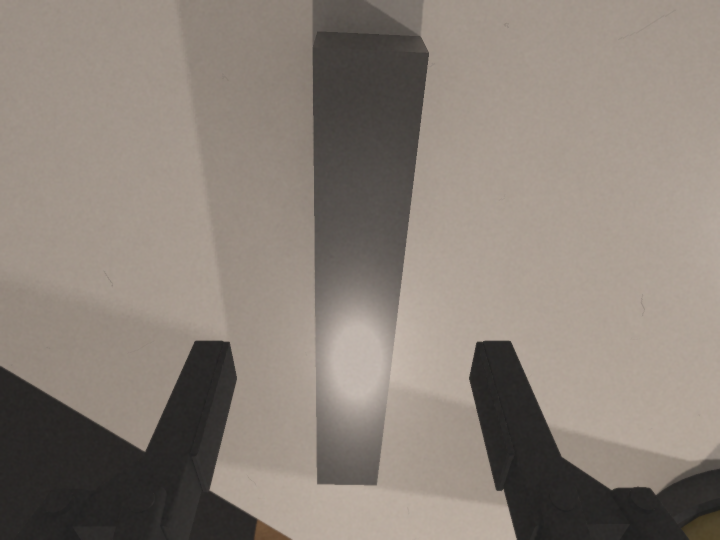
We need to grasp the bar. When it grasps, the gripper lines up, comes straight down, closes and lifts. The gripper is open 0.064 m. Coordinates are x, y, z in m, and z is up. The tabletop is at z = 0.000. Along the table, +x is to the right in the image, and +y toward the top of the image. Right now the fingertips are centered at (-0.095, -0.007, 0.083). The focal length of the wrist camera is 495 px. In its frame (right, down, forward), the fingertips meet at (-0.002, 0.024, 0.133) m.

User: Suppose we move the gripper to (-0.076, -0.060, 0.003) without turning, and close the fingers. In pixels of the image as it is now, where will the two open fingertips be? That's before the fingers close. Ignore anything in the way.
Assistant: (327, 312) and (466, 312)

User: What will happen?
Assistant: A finger hits the bar on the way in.

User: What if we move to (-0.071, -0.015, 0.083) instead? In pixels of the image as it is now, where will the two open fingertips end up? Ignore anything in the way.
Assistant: (326, 381) and (555, 381)

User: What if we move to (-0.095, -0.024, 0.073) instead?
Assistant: (248, 375) and (458, 375)
